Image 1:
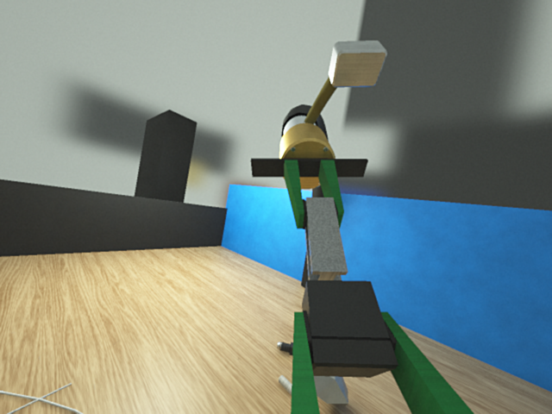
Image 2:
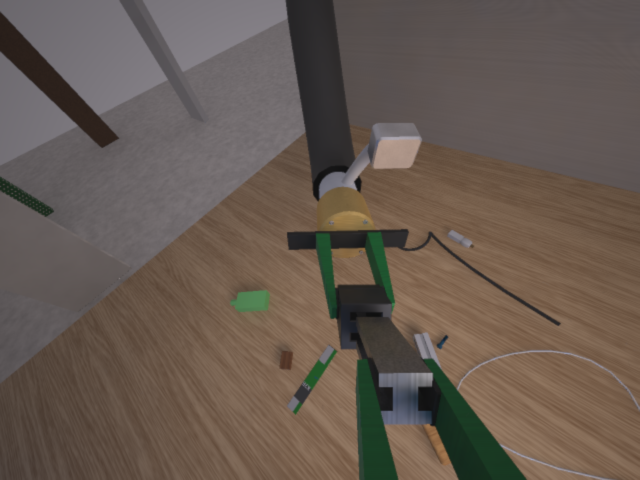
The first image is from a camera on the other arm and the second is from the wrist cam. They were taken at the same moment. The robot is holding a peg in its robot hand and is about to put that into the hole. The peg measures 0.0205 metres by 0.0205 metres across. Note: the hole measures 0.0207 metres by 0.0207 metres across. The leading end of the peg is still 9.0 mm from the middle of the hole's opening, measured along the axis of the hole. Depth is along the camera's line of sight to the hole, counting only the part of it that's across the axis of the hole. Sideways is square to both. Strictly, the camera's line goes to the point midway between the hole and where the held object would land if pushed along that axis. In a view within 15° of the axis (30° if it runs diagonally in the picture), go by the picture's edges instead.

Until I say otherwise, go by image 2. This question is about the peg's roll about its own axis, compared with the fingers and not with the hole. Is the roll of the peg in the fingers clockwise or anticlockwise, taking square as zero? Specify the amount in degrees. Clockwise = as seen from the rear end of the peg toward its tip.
0°
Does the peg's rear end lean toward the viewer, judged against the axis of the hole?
Yes
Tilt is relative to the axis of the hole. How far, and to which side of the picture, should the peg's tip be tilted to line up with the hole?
3° to the right
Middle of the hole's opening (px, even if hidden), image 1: [332, 293]
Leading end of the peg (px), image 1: [327, 277]
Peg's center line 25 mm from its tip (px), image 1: [322, 241]
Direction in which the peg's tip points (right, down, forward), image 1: [-0.02, 0.79, -0.61]
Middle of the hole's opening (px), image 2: [366, 327]
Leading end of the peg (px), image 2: [372, 332]
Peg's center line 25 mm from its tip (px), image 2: [382, 354]
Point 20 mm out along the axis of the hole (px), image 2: [372, 345]
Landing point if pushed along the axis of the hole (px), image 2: [369, 325]
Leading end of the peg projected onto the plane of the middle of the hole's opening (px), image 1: [329, 292]
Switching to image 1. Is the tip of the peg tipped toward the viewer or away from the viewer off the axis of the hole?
Away
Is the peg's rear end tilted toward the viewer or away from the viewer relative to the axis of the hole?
Toward
